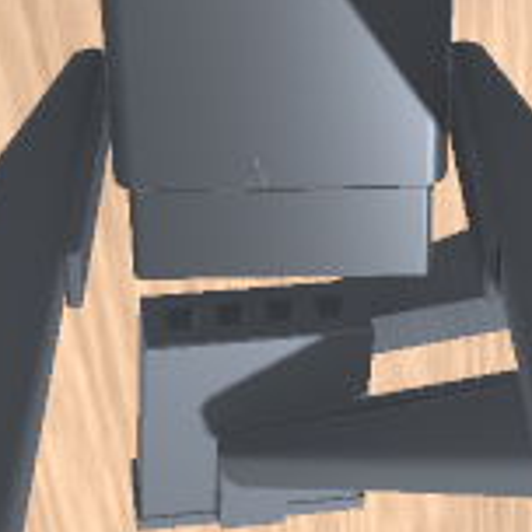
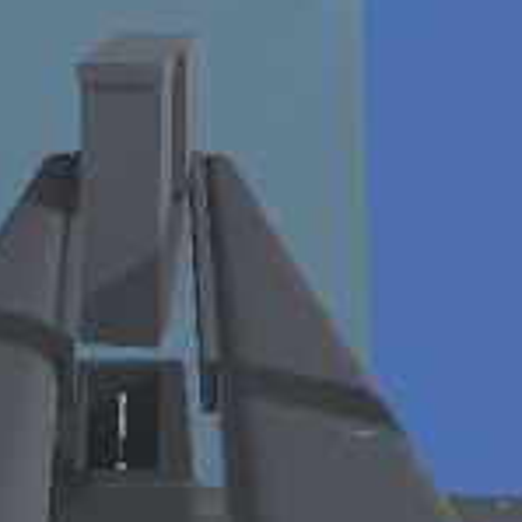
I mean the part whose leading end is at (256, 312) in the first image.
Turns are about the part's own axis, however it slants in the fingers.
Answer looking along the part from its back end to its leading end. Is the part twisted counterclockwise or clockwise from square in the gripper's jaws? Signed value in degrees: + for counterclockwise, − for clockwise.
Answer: -8.5
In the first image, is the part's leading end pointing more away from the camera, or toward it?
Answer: toward
